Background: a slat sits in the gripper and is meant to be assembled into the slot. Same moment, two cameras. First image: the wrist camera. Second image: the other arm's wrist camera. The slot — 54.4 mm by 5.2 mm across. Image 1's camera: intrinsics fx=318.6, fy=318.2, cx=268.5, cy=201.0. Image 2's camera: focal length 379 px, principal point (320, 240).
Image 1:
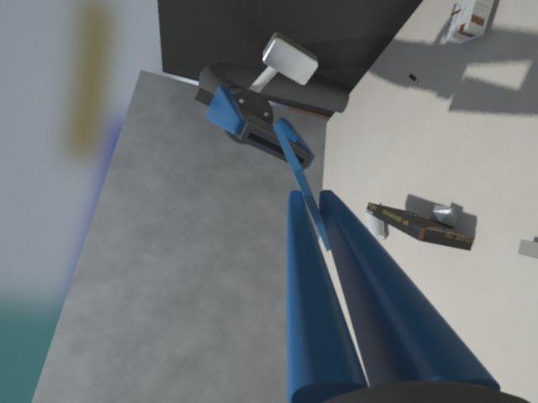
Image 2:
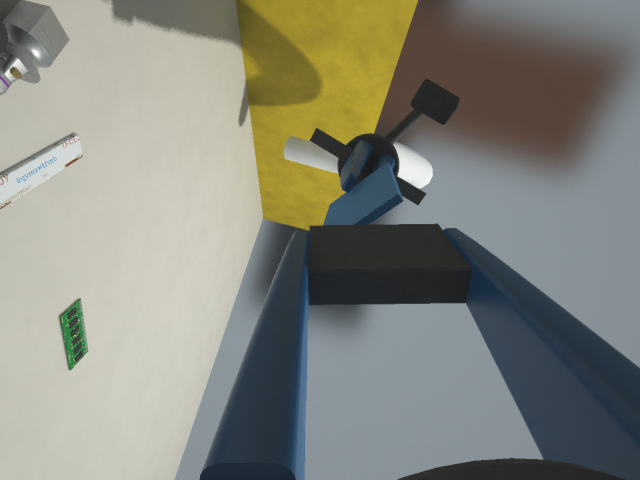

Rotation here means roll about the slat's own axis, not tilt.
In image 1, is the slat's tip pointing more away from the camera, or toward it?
away

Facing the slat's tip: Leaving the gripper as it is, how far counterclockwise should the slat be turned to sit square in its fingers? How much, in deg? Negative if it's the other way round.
23

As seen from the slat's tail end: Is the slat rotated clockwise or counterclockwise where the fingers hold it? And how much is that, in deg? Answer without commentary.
counterclockwise, 23 deg

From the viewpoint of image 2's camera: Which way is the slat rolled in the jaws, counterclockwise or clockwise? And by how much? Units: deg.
clockwise, 23 deg

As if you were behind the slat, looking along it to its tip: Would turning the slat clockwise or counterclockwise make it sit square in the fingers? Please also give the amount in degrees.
clockwise, 23 deg
